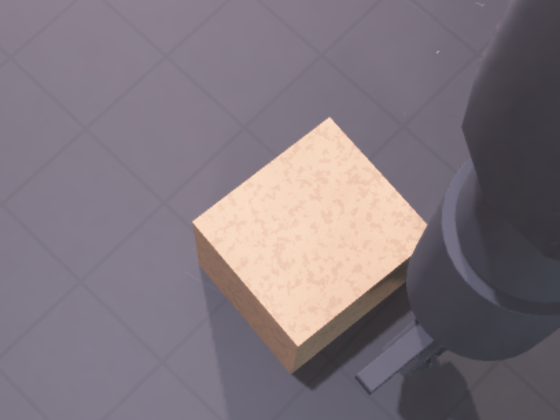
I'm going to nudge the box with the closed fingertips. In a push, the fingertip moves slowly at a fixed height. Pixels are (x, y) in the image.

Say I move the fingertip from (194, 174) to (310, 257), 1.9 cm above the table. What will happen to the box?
It slides along with almost no turn.
